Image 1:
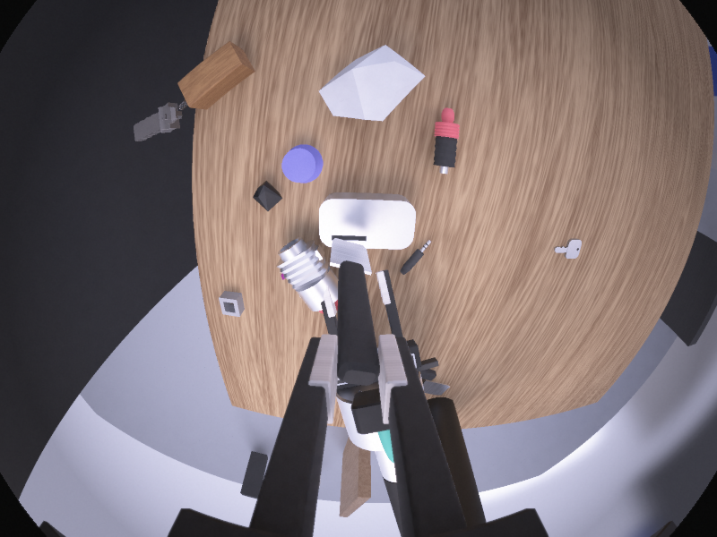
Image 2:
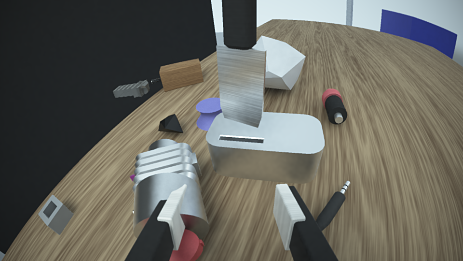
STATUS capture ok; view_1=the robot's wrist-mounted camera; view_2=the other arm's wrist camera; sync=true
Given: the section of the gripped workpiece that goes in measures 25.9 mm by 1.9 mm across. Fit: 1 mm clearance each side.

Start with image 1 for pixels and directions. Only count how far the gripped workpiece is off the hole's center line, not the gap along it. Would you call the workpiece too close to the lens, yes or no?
Yes
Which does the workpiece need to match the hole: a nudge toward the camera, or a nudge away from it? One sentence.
It needs a nudge away from the camera.
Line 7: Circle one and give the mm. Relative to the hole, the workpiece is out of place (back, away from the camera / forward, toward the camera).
Forward, toward the camera, 1.4 mm
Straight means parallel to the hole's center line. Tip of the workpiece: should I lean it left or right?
Right.
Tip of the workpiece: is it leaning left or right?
Left.
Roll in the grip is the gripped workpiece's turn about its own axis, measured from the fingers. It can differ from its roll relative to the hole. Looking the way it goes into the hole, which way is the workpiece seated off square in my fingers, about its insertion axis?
Clockwise
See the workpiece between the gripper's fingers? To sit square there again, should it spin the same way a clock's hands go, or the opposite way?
It should spin the opposite way to a clock's hands, by 16.8°.
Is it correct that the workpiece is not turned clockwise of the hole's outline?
No
